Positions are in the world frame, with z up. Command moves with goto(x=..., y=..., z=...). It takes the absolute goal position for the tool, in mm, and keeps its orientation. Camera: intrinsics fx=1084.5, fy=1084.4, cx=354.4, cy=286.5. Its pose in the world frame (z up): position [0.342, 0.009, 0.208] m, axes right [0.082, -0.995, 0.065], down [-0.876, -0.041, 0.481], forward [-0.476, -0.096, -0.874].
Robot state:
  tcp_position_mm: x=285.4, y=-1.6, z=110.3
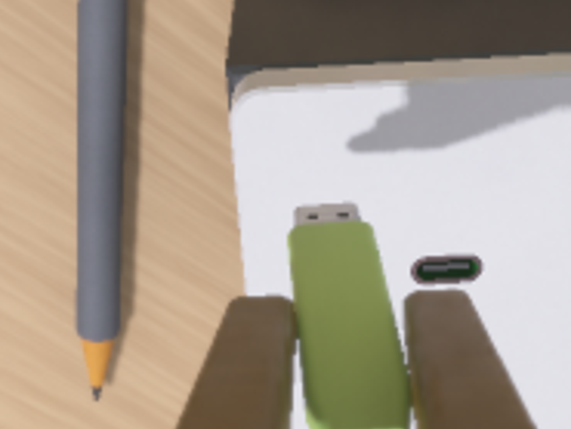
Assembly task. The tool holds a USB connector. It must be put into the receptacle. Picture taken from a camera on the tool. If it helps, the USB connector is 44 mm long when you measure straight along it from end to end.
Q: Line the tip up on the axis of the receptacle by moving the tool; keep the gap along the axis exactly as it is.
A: goto(x=271.3, y=-20.4, z=110.3)
